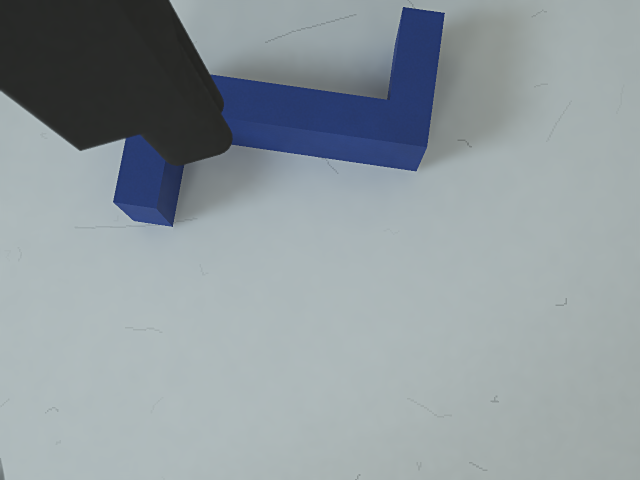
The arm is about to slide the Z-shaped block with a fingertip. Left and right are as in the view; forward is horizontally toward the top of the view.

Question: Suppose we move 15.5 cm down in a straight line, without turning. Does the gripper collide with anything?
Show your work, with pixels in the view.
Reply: Path of the gripper's tip: [194, 129] to [253, 252]
Height above the table: 16.4 cm to 0.9 cm
Nothing is in the way.
Answer: No.
